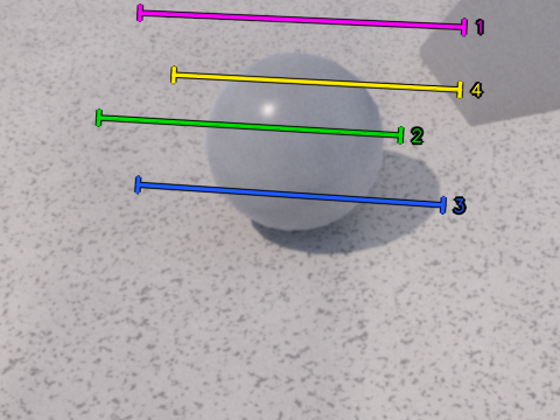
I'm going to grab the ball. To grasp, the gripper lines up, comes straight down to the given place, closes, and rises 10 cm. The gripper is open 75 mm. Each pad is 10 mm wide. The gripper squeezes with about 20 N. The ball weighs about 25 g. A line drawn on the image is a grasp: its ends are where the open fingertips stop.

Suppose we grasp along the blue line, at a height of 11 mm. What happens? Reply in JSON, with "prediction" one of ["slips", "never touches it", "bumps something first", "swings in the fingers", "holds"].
{"prediction": "holds"}
